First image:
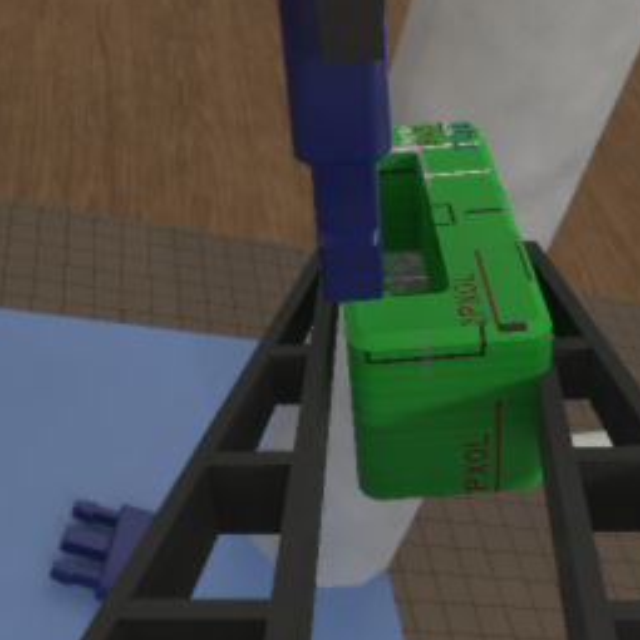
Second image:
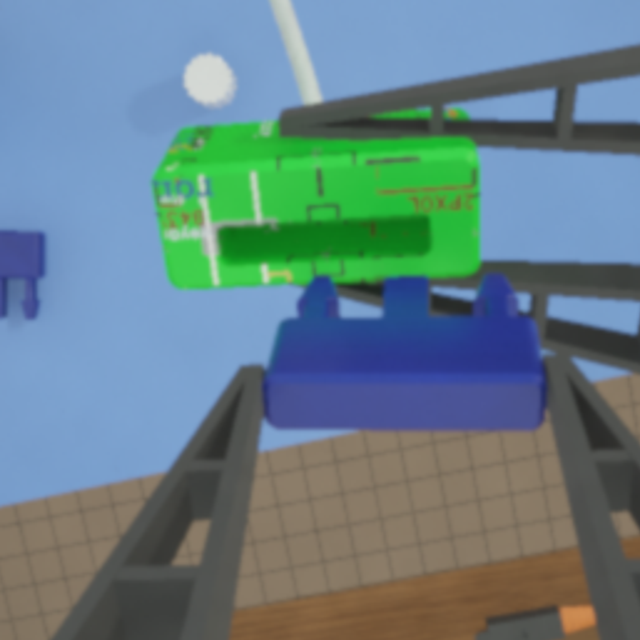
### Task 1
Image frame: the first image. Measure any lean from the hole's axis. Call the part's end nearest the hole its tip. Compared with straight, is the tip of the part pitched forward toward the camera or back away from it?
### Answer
The tip is pitched forward toward the camera.

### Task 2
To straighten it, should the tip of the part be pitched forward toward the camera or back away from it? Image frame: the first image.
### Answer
The tip should be pitched back away from the camera.

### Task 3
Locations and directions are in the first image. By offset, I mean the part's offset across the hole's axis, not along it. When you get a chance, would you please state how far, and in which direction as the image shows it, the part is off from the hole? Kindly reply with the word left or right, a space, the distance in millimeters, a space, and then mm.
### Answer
left 7 mm

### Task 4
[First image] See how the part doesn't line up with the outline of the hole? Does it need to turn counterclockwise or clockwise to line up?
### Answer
counterclockwise

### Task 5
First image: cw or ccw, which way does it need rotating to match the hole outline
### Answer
ccw

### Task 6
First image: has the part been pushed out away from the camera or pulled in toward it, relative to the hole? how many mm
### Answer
pulled in toward the camera, 15 mm

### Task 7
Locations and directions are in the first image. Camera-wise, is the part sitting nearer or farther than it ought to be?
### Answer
nearer
